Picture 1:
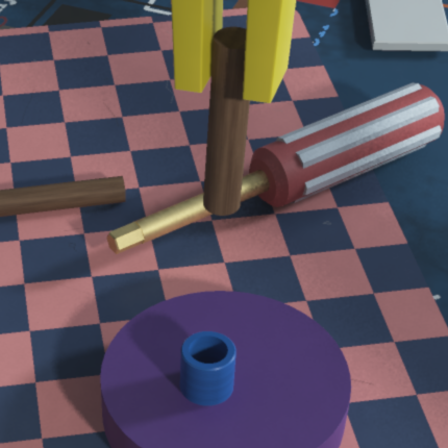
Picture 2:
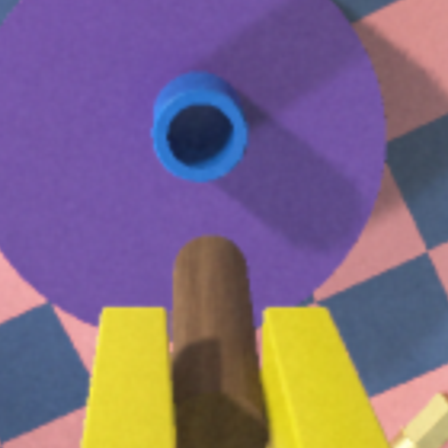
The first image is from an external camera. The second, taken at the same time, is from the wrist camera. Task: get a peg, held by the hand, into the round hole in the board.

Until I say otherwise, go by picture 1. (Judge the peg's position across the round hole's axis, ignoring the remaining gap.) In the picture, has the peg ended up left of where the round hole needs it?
No
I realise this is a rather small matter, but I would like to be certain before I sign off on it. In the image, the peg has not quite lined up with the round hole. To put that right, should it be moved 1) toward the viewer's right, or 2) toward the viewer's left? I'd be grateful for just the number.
2
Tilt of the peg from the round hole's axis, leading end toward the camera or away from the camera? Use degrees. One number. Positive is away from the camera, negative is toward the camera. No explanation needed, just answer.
0
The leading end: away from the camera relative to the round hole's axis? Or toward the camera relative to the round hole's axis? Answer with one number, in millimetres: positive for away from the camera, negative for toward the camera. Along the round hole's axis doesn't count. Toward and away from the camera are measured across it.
5.9
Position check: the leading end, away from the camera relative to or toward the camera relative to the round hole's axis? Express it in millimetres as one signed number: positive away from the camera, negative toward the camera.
5.9
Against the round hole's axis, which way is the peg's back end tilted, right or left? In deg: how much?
Right, 1°
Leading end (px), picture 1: (221, 203)
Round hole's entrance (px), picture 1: (208, 349)
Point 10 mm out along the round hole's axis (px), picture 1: (209, 323)
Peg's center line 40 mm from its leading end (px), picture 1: (232, 61)
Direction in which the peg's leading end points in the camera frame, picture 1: [0.00, 0.68, 0.74]
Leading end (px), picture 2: (210, 269)
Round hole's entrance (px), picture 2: (200, 136)
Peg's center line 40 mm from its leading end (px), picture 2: (216, 410)
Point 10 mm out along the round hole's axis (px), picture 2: (202, 152)
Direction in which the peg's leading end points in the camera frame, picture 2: [0.05, -0.26, 0.96]
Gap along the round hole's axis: 45.6 mm
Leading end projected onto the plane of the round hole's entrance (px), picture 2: (200, 173)
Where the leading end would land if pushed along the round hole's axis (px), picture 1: (214, 334)
